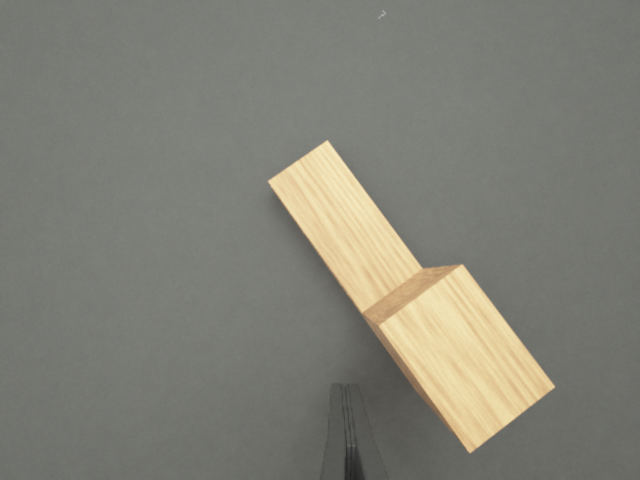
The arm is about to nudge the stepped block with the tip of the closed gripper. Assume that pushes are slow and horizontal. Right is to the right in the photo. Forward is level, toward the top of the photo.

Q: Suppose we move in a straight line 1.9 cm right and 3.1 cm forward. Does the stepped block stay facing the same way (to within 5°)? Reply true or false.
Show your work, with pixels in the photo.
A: The push goes from (344, 401) to (390, 320).
In the photo, it goes mostly up.
The center of mass is at (404, 302).
The push's line passes through the center of mass.
Pushing up, through the center of mass, slides it with almost no turn.
Answer: true
